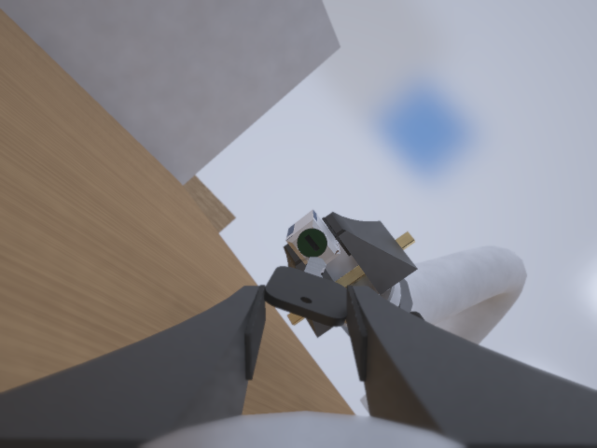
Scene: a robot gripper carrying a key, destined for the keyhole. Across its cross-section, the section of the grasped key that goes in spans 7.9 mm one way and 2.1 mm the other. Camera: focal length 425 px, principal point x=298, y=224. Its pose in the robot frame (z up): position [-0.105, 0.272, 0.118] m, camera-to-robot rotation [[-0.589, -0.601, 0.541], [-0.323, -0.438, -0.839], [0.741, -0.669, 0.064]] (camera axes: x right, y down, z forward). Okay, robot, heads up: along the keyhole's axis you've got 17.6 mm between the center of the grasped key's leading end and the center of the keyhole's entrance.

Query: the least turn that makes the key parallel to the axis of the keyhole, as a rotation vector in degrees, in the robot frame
[5, 5, 2]
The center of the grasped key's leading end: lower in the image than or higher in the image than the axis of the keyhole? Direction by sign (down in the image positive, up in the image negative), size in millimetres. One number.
2.9
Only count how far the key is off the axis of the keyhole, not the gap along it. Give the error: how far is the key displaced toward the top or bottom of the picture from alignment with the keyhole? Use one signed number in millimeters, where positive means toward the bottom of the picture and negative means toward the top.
+2.9 mm
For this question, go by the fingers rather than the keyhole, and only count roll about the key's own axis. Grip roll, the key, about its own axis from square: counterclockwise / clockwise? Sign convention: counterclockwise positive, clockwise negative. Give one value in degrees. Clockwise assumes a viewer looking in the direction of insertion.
-17
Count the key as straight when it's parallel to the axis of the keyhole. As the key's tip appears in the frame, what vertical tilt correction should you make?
Tip tilted down
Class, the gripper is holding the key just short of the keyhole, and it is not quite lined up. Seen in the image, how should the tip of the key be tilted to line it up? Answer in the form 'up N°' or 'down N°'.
down 3°
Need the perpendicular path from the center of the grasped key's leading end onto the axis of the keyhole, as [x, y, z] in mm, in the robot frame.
[3.1, 2.6, -0.2]
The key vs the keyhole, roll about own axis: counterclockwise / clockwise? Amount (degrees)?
counterclockwise, 34°
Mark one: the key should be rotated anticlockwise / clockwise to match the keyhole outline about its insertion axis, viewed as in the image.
clockwise
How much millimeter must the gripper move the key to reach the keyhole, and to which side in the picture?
2.8 mm to the left
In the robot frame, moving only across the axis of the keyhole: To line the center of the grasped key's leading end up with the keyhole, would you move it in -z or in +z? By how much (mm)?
-z, 0.2 mm
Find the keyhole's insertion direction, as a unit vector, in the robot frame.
[0.63, -0.74, 0.22]
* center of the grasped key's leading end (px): x=318, y=260
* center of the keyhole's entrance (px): x=312, y=243
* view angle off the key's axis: 20°
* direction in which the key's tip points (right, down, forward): [0.15, -0.25, 0.96]
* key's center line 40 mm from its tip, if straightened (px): x=321, y=295
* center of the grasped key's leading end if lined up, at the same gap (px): x=312, y=253
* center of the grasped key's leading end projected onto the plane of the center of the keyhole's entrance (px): x=318, y=249
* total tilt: 8°
